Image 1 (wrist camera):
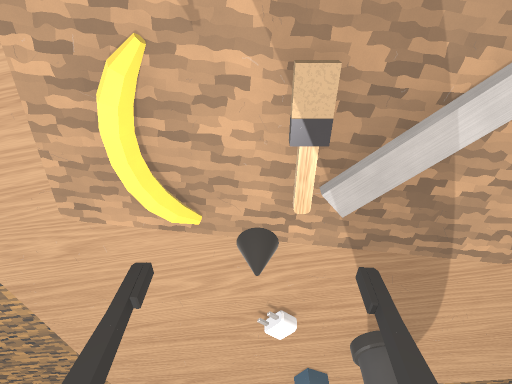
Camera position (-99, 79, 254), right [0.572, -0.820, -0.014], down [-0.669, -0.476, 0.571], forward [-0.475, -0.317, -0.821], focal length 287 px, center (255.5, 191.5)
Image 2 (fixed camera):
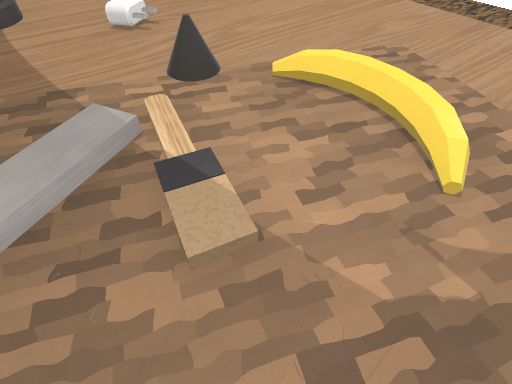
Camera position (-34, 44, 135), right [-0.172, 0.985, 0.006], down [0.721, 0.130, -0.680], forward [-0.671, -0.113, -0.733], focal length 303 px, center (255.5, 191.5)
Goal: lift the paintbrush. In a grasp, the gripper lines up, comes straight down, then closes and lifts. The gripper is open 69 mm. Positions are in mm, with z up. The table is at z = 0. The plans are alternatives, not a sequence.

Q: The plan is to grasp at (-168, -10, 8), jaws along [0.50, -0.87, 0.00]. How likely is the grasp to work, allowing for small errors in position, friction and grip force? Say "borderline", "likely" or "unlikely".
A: likely

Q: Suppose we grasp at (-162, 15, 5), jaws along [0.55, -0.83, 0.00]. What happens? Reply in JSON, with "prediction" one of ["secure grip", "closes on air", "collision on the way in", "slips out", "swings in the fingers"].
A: {"prediction": "collision on the way in"}

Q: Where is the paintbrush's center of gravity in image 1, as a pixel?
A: (308, 138)

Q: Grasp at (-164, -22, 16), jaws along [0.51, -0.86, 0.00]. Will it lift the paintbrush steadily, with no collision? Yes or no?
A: No

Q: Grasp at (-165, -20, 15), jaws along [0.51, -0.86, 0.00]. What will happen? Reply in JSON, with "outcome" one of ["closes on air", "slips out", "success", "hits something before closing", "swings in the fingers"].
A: {"outcome": "closes on air"}

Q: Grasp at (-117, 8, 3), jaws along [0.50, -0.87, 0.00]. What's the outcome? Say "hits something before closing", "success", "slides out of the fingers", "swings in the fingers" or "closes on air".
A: success

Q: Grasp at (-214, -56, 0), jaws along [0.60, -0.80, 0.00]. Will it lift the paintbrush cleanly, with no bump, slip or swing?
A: No.

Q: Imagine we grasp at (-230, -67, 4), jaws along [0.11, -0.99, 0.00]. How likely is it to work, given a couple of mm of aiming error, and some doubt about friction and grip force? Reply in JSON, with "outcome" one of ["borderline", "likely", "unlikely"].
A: {"outcome": "borderline"}
